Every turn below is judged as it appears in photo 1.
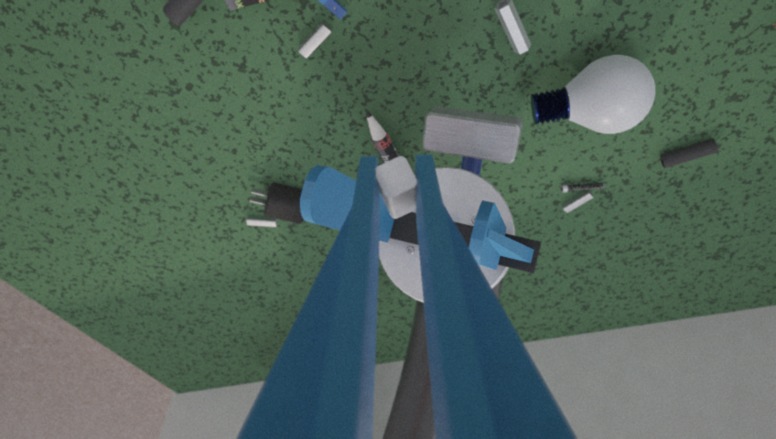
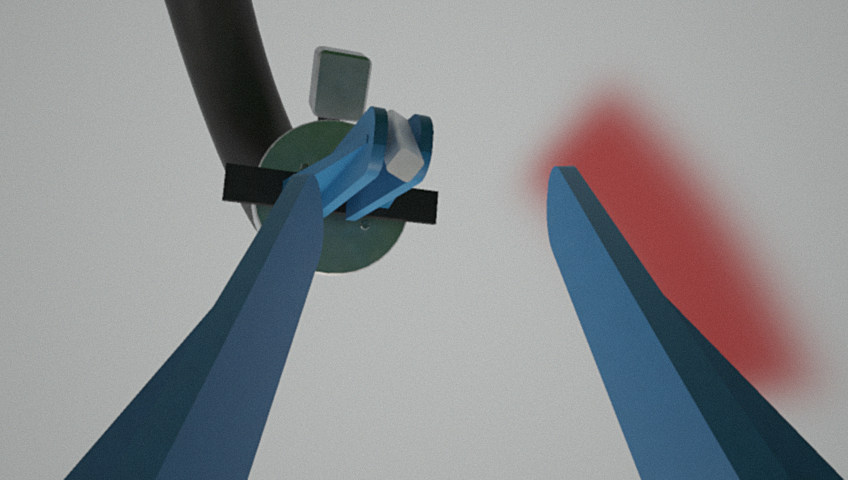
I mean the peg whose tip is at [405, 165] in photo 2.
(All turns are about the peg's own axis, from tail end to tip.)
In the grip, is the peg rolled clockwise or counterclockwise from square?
counterclockwise
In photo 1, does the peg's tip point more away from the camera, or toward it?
away
